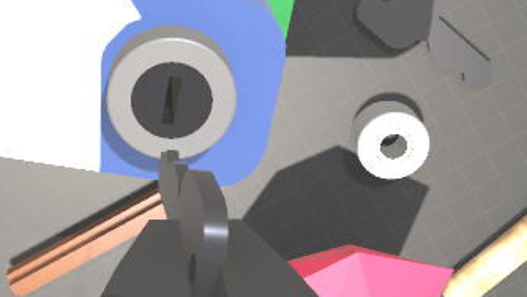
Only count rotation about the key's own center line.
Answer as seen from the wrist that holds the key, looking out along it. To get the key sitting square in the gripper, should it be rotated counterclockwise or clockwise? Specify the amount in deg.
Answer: Counterclockwise, 8 deg

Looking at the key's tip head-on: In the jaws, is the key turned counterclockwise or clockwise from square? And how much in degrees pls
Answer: Counterclockwise, 8 deg

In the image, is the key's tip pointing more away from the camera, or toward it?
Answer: Away
